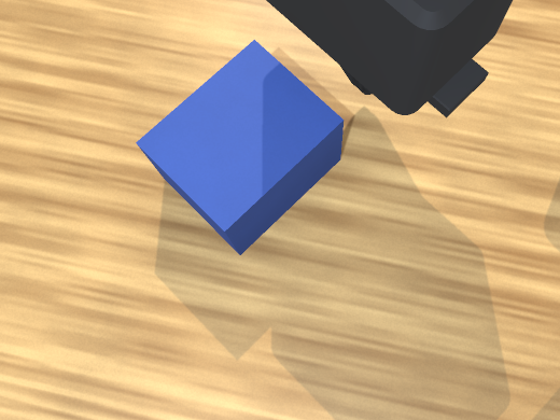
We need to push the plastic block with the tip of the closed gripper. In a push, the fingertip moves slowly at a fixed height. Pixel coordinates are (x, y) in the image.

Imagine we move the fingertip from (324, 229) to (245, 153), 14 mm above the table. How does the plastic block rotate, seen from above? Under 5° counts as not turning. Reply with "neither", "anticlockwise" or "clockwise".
neither
